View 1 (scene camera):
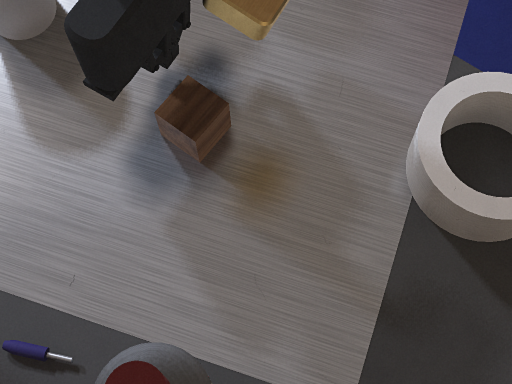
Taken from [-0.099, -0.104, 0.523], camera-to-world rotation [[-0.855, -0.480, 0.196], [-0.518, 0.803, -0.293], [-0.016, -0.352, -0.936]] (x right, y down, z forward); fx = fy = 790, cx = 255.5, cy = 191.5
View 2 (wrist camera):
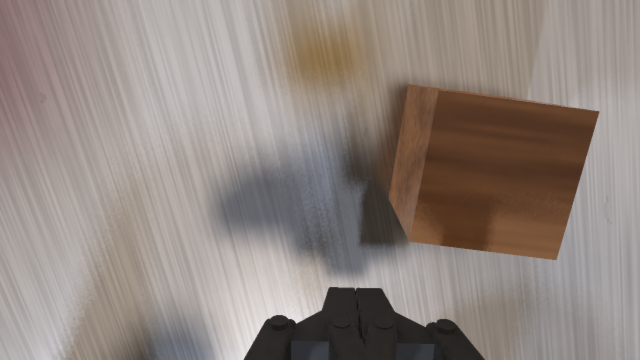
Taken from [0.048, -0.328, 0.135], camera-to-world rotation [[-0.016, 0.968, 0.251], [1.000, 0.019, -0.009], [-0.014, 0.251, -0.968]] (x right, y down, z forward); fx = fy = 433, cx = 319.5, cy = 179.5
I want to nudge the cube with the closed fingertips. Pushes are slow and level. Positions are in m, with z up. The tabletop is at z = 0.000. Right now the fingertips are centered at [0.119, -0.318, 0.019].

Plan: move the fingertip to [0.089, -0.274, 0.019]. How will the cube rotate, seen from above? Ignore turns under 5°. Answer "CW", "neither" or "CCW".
CCW

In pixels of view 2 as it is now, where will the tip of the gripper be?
[517, 221]
